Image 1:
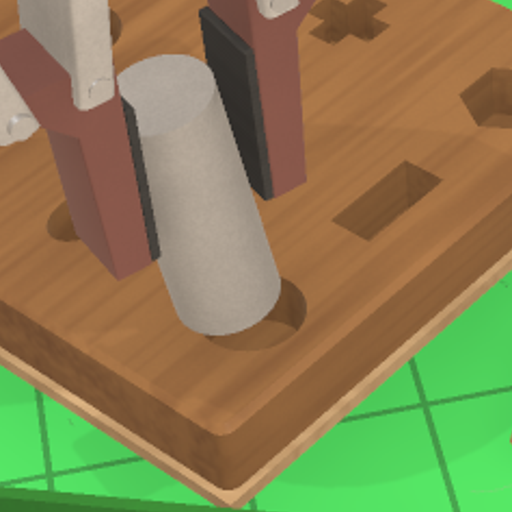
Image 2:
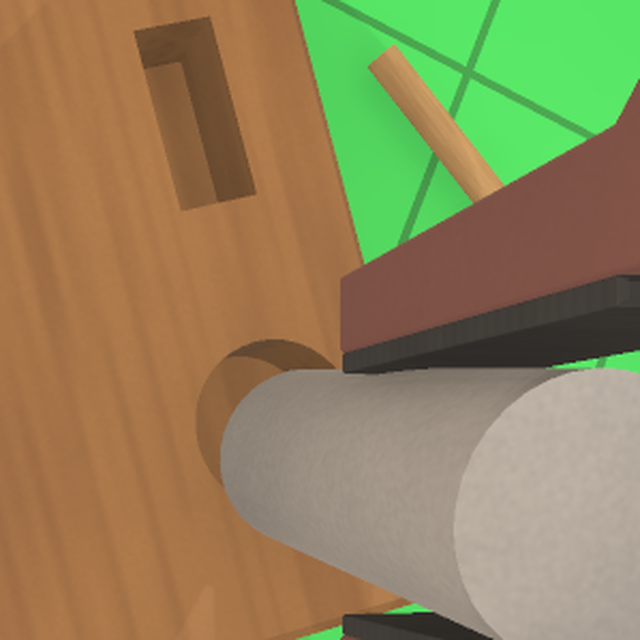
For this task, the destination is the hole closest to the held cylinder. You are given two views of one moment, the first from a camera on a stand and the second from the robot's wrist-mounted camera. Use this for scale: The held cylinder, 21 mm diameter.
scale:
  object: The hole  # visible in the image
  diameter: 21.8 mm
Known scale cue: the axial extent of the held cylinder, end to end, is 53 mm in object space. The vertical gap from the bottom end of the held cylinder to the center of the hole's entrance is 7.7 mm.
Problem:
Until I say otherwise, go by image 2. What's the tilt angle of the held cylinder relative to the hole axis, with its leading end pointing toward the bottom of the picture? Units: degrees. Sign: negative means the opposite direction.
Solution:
-9
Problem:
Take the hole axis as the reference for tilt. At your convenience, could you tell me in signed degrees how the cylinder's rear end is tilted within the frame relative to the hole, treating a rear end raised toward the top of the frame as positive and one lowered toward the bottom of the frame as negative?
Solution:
-9°
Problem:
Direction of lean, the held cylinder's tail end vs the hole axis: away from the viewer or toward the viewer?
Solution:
toward
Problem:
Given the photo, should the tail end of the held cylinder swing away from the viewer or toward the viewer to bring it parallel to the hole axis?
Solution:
away
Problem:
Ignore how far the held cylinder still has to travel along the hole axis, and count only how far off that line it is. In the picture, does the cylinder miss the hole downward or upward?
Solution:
It misses downward in the picture.
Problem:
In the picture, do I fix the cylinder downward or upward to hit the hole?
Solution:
Fix it upward in the picture.
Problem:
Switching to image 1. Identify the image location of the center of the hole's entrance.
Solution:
(251,311)
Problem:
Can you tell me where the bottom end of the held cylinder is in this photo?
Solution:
(227,293)
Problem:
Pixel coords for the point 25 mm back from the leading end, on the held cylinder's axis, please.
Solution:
(196,203)
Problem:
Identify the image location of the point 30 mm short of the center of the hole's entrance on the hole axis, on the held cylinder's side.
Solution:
(238,195)
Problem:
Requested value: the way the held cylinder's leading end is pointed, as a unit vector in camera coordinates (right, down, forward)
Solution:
[0.19, 0.73, 0.65]
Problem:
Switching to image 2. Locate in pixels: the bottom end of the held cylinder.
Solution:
(304,457)
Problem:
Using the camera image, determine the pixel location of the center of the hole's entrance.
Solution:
(277,424)
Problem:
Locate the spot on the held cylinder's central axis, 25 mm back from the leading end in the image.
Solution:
(403,478)
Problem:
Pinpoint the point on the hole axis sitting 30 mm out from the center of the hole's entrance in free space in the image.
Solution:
(393,391)
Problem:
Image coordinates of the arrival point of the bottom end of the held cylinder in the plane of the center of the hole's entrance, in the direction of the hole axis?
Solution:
(279,461)
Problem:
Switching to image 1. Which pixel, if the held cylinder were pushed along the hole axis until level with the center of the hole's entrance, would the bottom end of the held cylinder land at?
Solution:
(231,322)
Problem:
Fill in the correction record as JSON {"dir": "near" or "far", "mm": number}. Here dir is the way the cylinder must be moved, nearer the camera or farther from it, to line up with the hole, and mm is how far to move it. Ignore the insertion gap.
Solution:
{"dir": "far", "mm": 2.4}
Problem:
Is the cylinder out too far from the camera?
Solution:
No
